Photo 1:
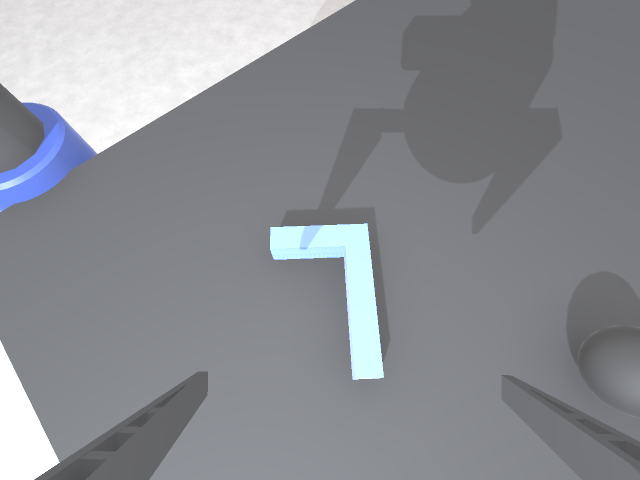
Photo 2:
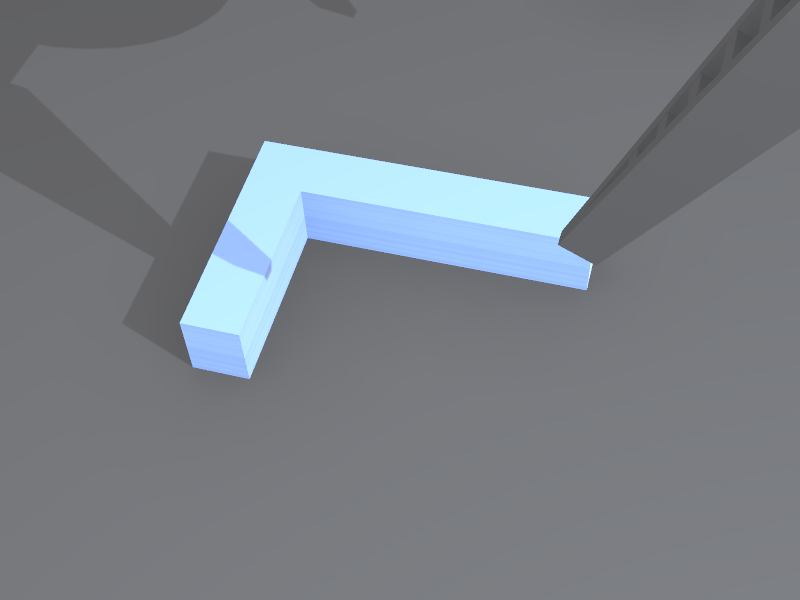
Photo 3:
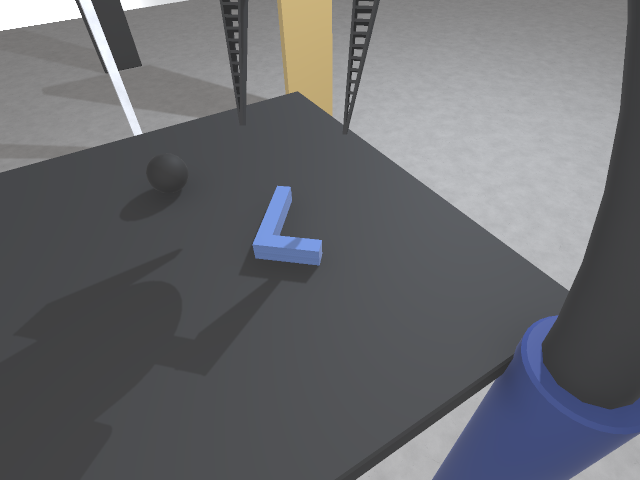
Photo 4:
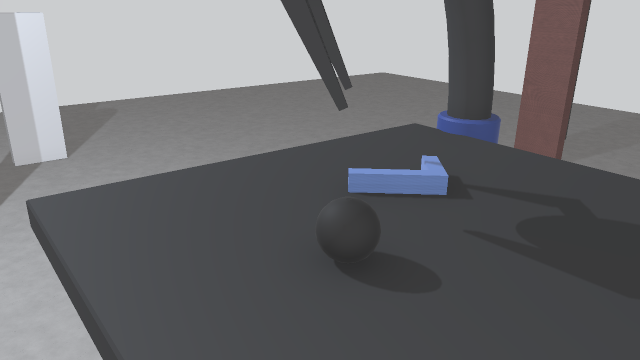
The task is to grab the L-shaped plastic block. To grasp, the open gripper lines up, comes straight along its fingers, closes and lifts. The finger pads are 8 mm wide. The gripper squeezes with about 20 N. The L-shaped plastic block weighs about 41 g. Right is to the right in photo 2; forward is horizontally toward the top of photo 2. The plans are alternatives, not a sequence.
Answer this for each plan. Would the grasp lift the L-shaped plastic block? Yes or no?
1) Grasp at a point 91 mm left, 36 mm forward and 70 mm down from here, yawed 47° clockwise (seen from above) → No
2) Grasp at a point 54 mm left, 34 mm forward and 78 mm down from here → Yes
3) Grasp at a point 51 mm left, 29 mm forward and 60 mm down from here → No
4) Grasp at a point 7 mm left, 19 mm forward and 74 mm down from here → Yes
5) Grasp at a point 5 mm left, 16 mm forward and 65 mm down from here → No
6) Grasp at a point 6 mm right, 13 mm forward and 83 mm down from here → No
